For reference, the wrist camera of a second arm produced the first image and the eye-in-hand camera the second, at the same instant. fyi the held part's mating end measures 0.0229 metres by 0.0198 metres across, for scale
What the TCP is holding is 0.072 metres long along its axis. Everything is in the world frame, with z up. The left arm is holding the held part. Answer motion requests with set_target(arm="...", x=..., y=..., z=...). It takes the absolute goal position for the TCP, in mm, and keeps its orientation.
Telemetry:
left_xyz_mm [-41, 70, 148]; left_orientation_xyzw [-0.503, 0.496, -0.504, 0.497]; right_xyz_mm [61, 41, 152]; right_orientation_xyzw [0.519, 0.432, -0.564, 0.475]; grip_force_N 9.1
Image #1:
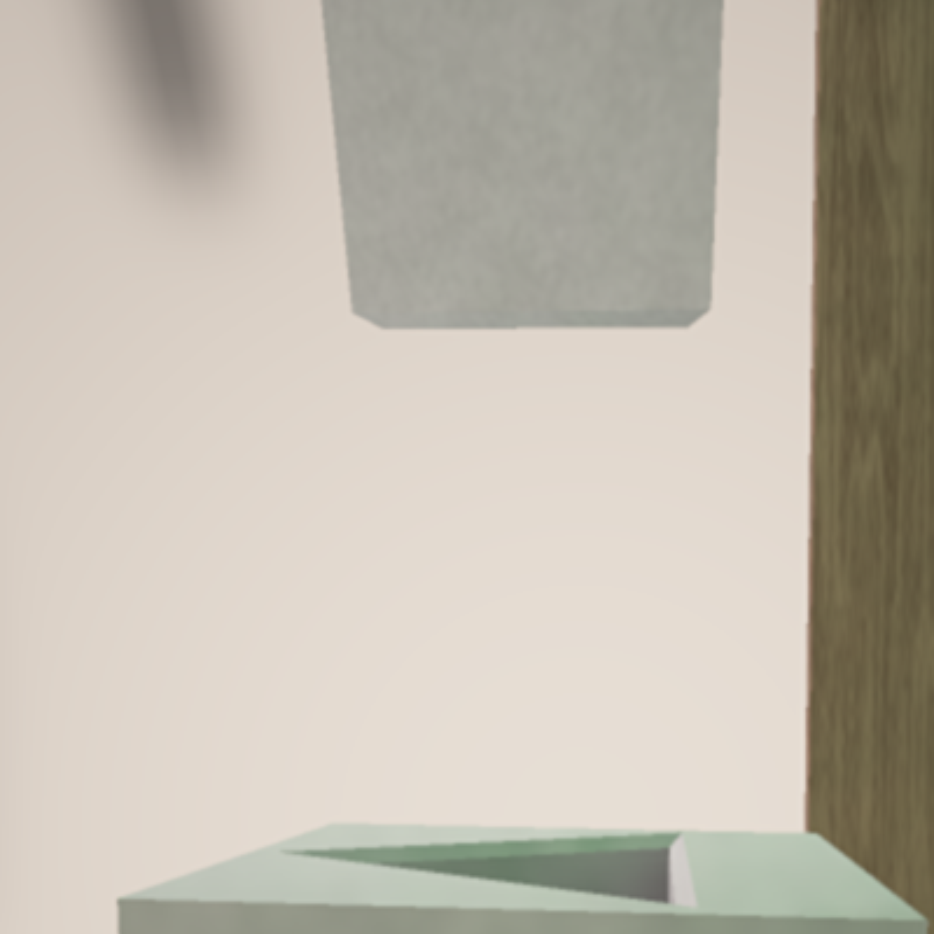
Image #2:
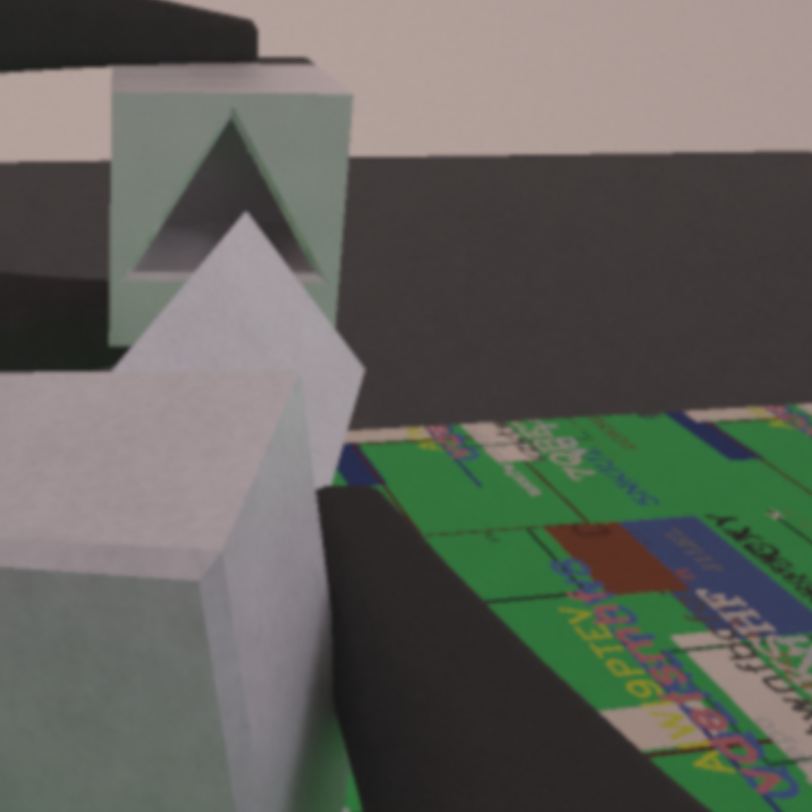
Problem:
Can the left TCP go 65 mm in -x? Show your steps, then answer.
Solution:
Now at [-41, 70, 148]
Move by [-65, 0, 0]
x: -41 - 65 = -106
y: 70 + 0 = 70
z: 148 + 0 = 148
Answer: set_target(arm="left", x=-106, y=70, z=148)
